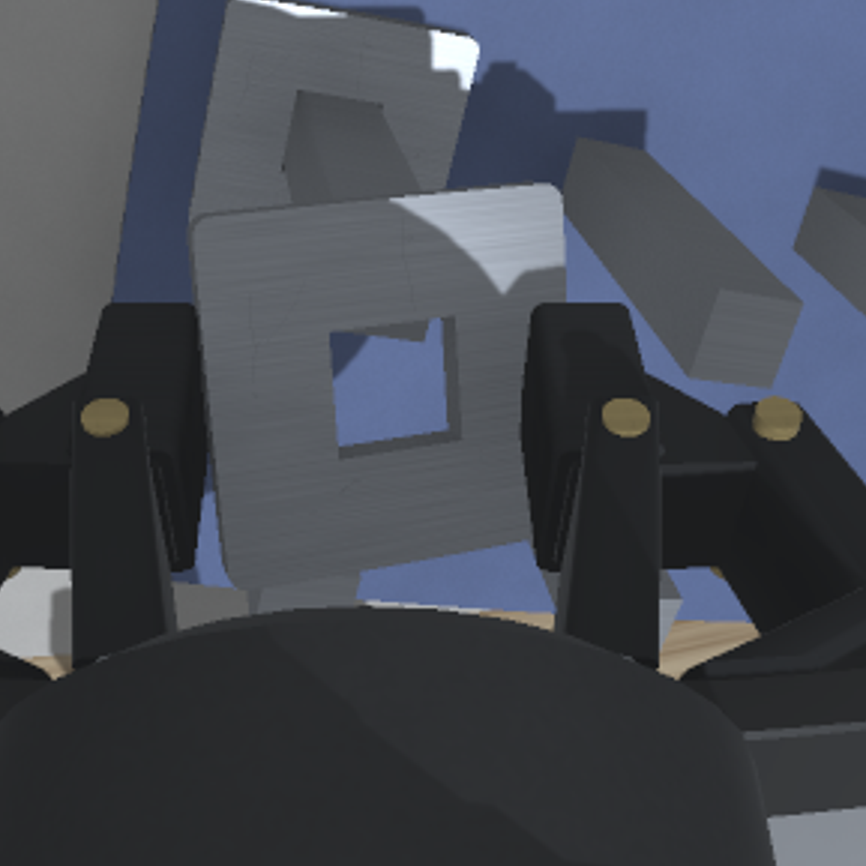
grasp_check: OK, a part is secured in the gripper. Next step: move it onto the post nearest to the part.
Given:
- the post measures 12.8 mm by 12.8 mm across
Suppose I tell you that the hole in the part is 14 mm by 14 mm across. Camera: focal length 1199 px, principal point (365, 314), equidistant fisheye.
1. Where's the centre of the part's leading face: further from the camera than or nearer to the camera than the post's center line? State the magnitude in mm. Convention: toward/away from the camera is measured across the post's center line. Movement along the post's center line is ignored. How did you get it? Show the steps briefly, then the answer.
Leading end at (384, 378), post at (384, 287)
Gap along the axis ≈ 10.7 mm
Pushed straight on, it lands at (371, 334)
Its miss has a component of 41.5 px further from the camera
Scale that way ≈ 7.58 px/mm
Offset = 41.5 / 7.58 = 5.5 mm
Answer: 5.5 mm further

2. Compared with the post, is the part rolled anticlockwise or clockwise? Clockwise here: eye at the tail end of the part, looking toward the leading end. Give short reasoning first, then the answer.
Across its leading end, its midline runs from (371, 195) to (396, 548)
Matched to the post, that would run from (412, 196) to (357, 550)
So it's rolled about 13° anticlockwise
Answer: anticlockwise

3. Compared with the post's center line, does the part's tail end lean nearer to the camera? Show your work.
Leading end at (384, 378)
10 mm back along its center line: (412, 399)
If it were straight, that would be at (398, 425)
The difference has a component of 18.0 px nearer to the camera
At about 8.2 px/mm, that's 18.0 / 8.2 = 2.2 mm
Its tail end leans asin(2.2 / 10) = 13° that way, so its leading end points further from the camera
Answer: yes

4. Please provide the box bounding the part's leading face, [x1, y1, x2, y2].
[184, 179, 556, 577]

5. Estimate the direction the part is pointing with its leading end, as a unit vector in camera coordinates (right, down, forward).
[-0.27, -0.16, 0.95]

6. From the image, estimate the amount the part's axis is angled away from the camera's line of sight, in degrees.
21

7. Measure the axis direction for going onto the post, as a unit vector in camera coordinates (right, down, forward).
[-0.13, -0.44, 0.89]
